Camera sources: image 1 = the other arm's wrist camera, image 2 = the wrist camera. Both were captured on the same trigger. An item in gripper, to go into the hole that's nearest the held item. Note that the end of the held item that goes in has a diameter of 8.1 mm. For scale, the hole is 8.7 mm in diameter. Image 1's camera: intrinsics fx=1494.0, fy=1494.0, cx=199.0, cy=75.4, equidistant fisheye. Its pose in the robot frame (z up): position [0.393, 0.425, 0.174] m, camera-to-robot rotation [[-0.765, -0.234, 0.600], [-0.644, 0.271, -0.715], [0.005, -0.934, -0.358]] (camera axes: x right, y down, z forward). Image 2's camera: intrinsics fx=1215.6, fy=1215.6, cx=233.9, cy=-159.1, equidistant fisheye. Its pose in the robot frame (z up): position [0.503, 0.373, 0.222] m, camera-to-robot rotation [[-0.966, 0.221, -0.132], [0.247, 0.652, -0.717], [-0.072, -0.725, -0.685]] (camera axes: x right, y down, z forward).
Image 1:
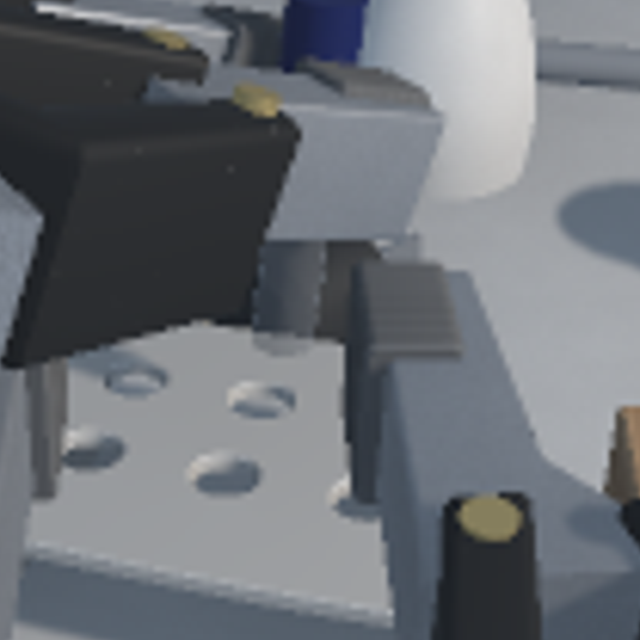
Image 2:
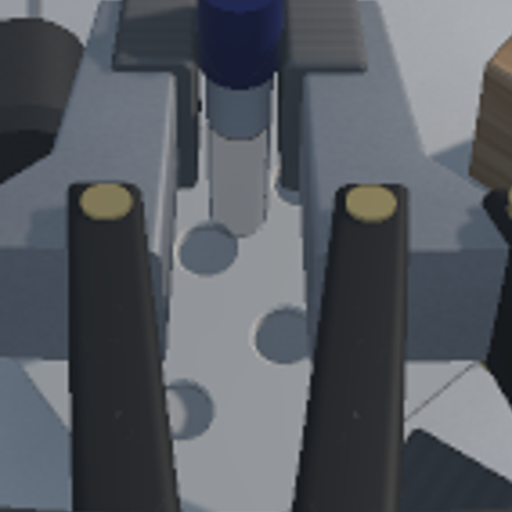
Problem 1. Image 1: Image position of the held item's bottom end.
(281, 342)
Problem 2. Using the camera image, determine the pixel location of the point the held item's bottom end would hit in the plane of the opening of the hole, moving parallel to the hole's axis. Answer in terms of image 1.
(278, 421)
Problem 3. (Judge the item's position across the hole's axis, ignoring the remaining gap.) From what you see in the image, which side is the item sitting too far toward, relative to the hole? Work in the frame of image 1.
The right
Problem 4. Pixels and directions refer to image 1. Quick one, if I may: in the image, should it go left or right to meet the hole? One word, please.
left
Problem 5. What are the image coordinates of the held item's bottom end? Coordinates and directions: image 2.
(238, 215)
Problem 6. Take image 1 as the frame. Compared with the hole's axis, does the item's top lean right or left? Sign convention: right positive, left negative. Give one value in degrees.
5
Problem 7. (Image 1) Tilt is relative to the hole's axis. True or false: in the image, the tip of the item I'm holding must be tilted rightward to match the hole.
True
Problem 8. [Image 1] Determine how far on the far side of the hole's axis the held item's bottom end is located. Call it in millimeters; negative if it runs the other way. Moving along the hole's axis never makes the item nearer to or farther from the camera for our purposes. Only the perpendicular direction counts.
-5.4
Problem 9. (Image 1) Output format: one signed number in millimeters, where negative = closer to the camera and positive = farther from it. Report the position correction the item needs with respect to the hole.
5.4
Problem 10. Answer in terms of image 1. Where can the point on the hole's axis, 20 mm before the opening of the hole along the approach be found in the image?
(265, 272)
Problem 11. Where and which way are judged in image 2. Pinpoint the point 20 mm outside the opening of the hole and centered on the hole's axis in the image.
(192, 180)
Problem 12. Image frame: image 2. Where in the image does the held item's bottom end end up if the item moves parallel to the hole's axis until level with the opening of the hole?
(244, 256)
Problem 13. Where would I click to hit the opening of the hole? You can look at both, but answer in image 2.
(205, 248)
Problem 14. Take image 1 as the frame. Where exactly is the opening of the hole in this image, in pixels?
(261, 399)
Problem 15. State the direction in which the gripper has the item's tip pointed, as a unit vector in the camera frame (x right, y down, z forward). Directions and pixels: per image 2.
[0.00, 0.76, 0.65]
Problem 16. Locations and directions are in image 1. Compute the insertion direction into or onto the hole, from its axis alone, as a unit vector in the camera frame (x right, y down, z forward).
[0.00, 0.93, 0.36]
